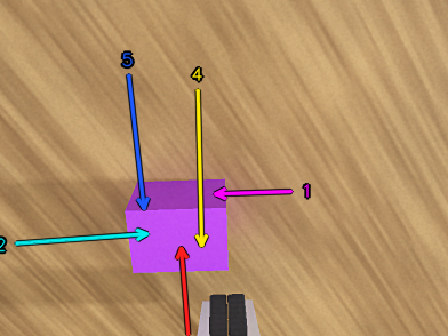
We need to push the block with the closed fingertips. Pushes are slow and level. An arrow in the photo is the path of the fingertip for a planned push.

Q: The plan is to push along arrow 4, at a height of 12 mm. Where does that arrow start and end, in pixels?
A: From (197, 90) to (201, 245)

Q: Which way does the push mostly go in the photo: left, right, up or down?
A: down

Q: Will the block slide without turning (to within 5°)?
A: No.
